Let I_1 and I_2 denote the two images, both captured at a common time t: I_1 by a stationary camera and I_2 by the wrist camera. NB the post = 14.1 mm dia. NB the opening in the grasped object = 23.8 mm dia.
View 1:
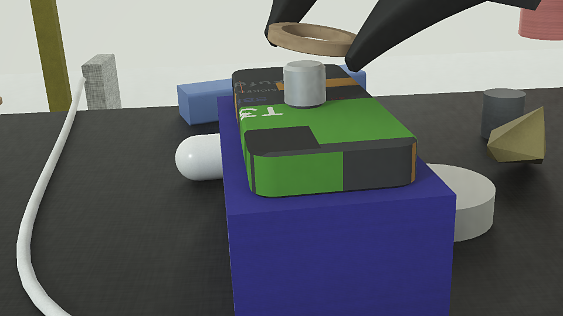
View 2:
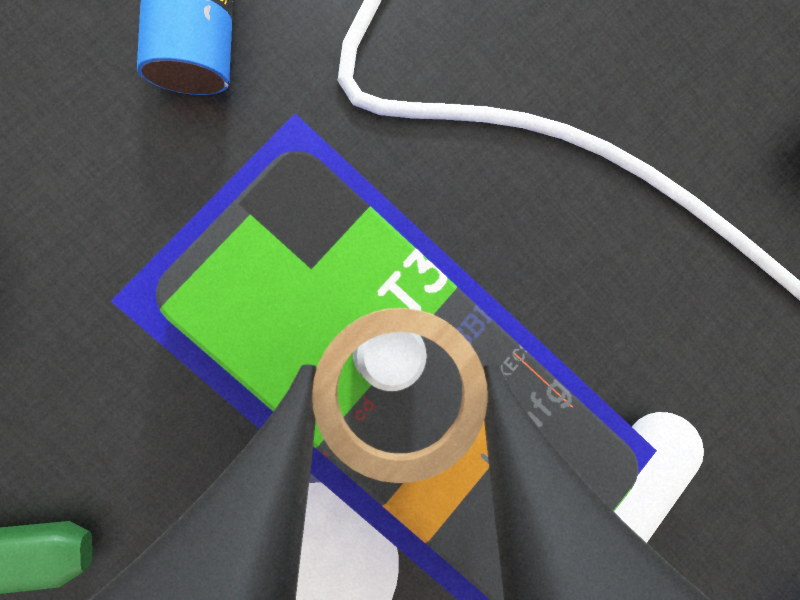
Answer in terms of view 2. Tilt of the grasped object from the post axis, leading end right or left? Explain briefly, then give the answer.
Leading end at (399, 392)
10 mm back along its center line: (399, 403)
If it were straight, that would be at (408, 398)
The difference has a component of 8.8 px left
At about 5.69 px/mm, that's 8.8 / 5.69 = 1.5 mm
Its tail end leans asin(1.5 / 10) = 9° that way, so its leading end points right
Final answer: right
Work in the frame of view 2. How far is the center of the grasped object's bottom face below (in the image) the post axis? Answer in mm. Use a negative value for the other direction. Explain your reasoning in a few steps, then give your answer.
Leading end at (399, 392), post at (392, 356)
Gap along the axis ≈ 5.2 mm
Pushed straight on, it lands at (395, 389)
Its miss has a component of 32.8 px toward the bottom of the picture
Scale that way ≈ 5.03 px/mm
Offset = 32.8 / 5.03 = 6.5 mm
Final answer: 6.5
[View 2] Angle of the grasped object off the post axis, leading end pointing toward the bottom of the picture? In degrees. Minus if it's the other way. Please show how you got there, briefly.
Leading end at (399, 392)
10 mm back along its center line: (399, 403)
If it were straight, that would be at (408, 398)
The difference has a component of 4.9 px toward the bottom of the picture
At about 5.8 px/mm, that's 4.9 / 5.8 = 0.8 mm
Its tail end leans asin(0.8 / 10) = 5° that way, so its leading end points toward the top of the picture
Final answer: -5
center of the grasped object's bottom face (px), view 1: (314, 44)
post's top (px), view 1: (304, 63)
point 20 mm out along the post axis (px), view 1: (302, 2)
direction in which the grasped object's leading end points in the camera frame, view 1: [-0.13, 0.92, 0.37]
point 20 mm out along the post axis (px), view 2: (410, 363)
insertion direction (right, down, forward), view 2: [-0.16, 0.04, 0.99]
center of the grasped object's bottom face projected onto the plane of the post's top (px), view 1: (314, 60)
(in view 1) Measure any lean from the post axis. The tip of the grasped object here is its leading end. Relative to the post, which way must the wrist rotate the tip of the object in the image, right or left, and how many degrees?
Right, 10 degrees
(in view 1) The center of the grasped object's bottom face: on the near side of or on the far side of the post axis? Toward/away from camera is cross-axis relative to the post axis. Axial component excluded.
far side
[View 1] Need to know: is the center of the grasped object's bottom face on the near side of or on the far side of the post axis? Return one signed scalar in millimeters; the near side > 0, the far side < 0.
-5.4
